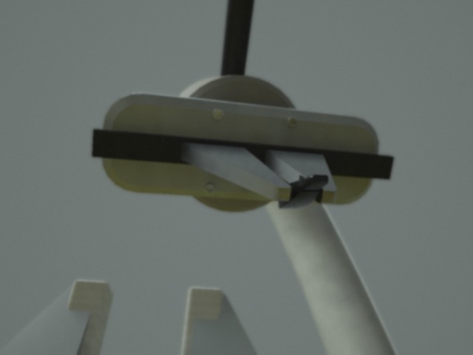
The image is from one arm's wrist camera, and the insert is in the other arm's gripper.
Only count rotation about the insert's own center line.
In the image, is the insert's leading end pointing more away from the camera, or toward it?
Toward
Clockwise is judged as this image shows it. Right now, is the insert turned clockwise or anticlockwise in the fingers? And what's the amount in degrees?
4 degrees anticlockwise
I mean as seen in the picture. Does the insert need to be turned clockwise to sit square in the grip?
Yes
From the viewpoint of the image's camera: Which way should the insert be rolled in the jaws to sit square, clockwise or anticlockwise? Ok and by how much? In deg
4 degrees clockwise
